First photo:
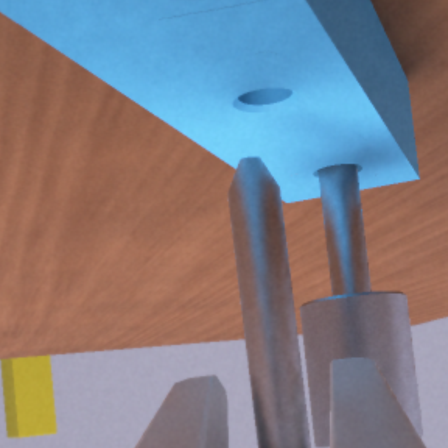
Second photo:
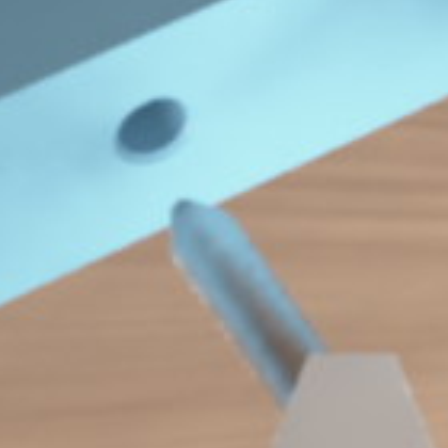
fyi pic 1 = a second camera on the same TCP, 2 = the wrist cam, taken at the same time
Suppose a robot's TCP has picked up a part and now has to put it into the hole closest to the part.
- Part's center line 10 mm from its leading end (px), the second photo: [238, 287]
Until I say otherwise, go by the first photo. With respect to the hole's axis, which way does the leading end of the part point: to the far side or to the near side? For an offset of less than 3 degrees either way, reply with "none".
Near side
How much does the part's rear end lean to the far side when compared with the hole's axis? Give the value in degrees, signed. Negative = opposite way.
5
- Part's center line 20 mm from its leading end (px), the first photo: [270, 325]
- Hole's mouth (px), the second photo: [156, 131]
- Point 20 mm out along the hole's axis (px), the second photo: [253, 296]
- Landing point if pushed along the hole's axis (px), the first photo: [243, 102]
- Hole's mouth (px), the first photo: [266, 100]
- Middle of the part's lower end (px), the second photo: [181, 208]
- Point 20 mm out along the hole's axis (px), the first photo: [284, 265]
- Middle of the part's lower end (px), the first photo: [249, 158]
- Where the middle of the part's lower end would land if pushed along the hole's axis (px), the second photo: [150, 154]
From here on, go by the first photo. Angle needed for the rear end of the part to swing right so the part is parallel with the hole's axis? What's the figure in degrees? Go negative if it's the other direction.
-1
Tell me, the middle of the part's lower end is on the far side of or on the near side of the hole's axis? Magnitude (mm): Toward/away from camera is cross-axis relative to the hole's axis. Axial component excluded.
0.4 mm to the near side
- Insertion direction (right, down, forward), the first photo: [-0.11, -0.99, 0.06]
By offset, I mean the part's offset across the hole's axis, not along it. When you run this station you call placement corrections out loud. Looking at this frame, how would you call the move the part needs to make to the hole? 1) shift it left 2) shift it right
2
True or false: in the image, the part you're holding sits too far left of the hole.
True
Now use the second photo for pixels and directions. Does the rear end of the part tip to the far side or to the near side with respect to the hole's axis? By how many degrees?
1 degree to the far side
